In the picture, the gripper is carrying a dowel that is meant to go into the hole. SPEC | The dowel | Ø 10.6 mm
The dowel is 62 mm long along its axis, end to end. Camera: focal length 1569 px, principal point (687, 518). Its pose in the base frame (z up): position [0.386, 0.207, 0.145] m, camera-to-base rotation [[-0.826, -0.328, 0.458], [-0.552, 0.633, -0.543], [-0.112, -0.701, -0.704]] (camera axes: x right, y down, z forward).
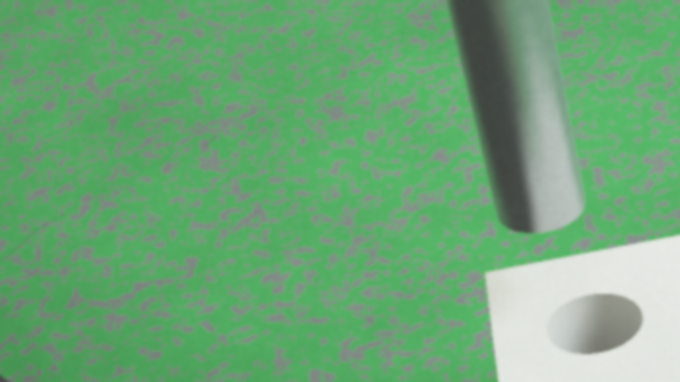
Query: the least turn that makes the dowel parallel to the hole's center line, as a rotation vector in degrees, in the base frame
[0, 0, 0]
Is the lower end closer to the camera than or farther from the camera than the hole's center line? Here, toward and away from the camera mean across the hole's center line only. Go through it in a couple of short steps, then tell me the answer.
Lower end at (541, 206), hole at (594, 323)
Gap along the axis ≈ 13.2 mm
Pushed straight in, it lands at (560, 297)
Its miss has a component of 31.8 px farther from the camera
Scale that way ≈ 4.97 px/mm
Offset = 31.8 / 4.97 = 6.4 mm
Answer: farther
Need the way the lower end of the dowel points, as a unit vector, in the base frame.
[0.00, 0.00, -1.00]
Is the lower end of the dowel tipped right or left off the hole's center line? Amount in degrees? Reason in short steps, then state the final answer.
Lower end at (541, 206)
20 mm back along its center line: (508, 50)
If it were straight, that would be at (508, 50)
The difference has a component of 0.0 px left
At about 9.28 px/mm, that's 0.0 / 9.28 = 0.0 mm
Its top leans asin(0.0 / 20) = 0° that way
Answer: 0 deg
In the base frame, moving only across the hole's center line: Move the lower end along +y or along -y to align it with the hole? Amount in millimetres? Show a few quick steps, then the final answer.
Move right ≈ 3.5 mm, along [-0.72, -0.69, 0.00]
Move farther from the camera ≈ -6.4 mm, along [0.69, -0.72, 0.00]
y: 3.5 × -0.69 + -6.4 × -0.72 = 2.2 mm
Answer: 2.2 mm +y
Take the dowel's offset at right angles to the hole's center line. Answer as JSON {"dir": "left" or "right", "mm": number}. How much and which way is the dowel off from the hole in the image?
{"dir": "left", "mm": 3.5}
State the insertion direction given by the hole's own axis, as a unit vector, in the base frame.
[0.00, 0.00, -1.00]
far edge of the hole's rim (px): (588, 294)
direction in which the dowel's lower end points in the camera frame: [0.11, 0.70, 0.70]
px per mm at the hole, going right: 8.3
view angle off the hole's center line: 53 deg
